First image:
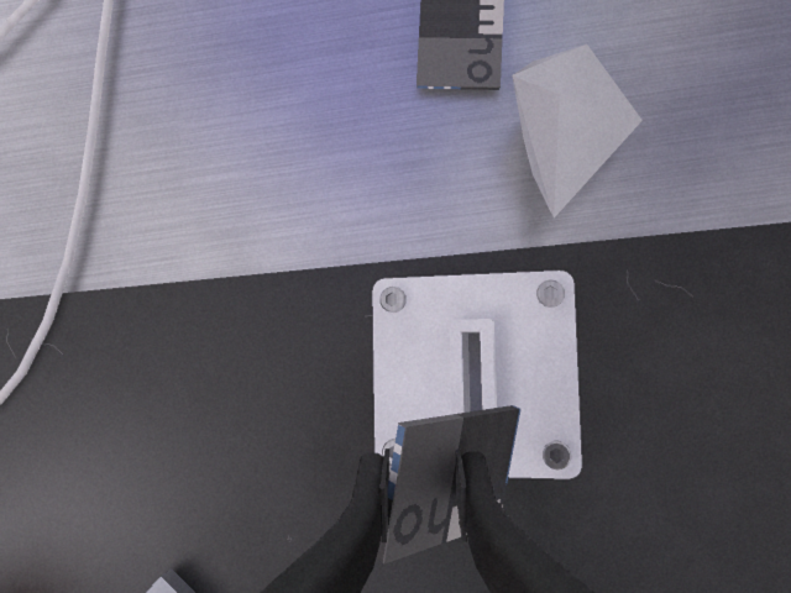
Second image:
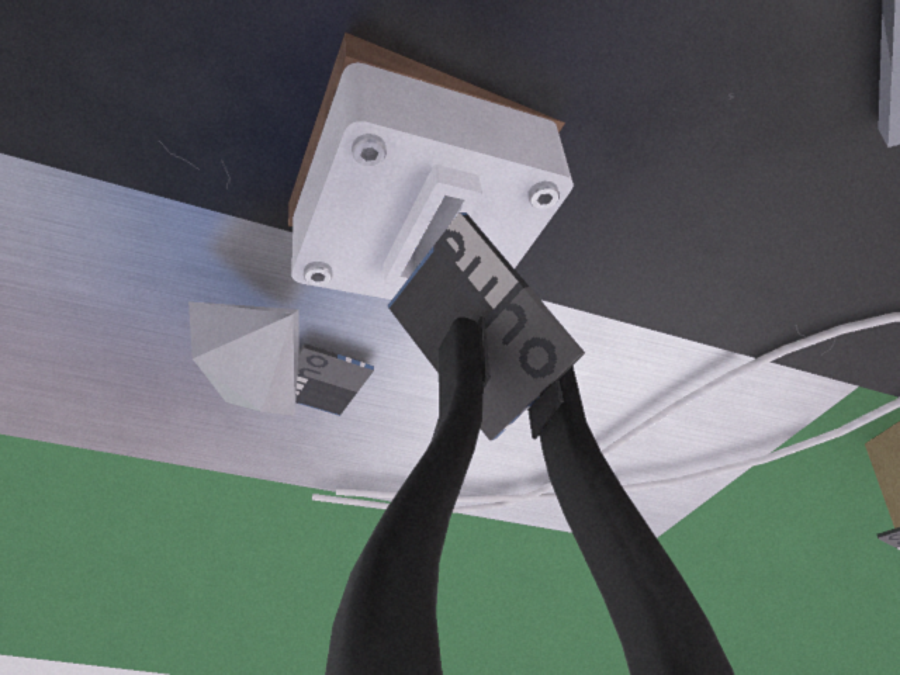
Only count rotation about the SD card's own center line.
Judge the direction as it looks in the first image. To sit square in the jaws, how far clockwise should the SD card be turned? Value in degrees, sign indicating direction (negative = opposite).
-15
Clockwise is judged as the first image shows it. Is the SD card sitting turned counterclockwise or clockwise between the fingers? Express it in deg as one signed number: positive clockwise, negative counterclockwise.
15
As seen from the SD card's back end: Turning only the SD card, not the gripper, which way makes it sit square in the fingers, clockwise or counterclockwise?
counterclockwise
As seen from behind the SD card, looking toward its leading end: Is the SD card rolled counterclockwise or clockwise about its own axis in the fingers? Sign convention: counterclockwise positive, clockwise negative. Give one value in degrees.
-15
